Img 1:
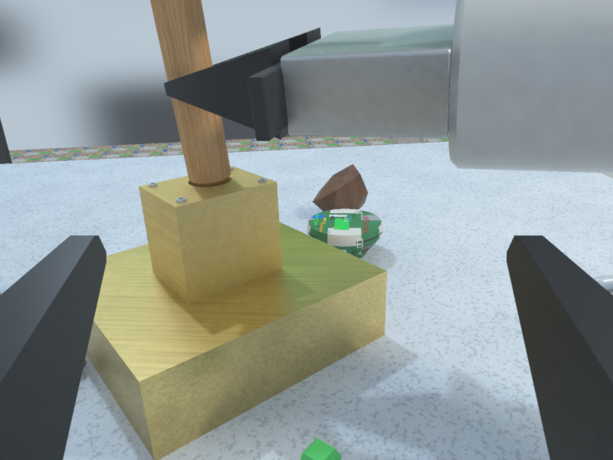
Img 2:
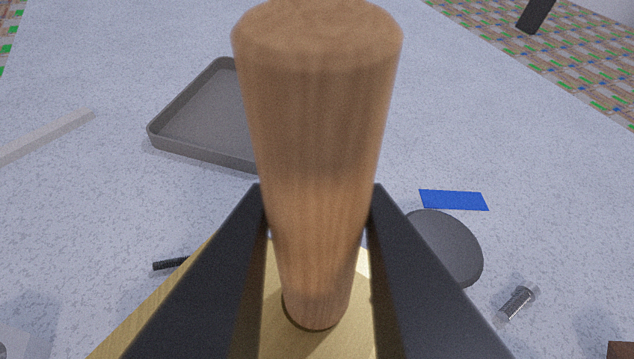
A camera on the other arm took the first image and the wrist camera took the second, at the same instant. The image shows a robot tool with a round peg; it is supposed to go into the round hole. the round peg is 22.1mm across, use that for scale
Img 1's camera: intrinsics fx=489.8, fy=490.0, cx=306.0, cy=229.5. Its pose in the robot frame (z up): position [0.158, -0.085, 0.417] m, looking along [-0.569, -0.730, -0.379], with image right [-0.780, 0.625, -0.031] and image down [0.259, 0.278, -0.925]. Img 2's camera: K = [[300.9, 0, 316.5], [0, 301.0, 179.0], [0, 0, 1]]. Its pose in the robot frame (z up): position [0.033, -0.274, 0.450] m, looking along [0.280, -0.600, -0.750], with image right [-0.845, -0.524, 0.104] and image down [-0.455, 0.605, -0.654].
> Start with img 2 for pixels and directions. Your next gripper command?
Tilt the round peg's tail end 6° right, pivoting on its bottom. Move the round peg 1 mm left. Then push it straight in.
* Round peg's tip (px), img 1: (210, 177)
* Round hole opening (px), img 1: (209, 180)
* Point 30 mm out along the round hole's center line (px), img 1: (203, 123)
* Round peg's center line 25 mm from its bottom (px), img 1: (201, 131)
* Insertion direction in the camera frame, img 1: [0.03, 0.92, 0.38]
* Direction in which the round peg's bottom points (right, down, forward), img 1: [0.09, 0.88, 0.46]
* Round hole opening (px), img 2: (313, 297)
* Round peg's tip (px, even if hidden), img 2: (316, 296)
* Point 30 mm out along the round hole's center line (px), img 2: (324, 257)
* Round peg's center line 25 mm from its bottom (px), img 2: (316, 261)
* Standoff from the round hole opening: 1 mm
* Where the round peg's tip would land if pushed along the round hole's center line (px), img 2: (316, 297)
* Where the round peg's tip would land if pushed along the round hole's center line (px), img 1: (210, 180)
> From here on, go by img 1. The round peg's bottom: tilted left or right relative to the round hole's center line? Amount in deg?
5° right
